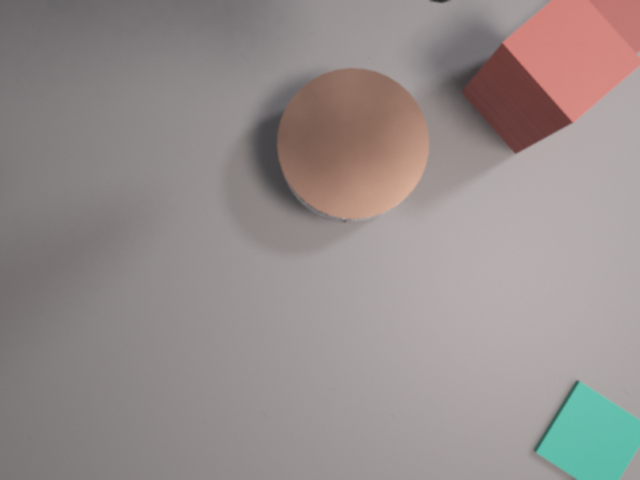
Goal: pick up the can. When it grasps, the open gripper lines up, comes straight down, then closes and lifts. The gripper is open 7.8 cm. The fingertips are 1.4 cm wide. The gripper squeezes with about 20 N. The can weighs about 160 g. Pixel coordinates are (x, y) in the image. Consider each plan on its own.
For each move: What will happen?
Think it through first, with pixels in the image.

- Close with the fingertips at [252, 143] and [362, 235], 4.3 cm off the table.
Way in: clear.
Between the pads: nothing. They close 0.8 cm short of it.
Answer: The fingers miss it, and close on air.

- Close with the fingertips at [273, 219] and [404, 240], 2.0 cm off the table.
Way in: clear.
The fingers overlap it by 1.4 cm from their tips.
They meet a corner or a slope.
That's too steep for friction to hold.
Answer: It slips out as the fingers close.
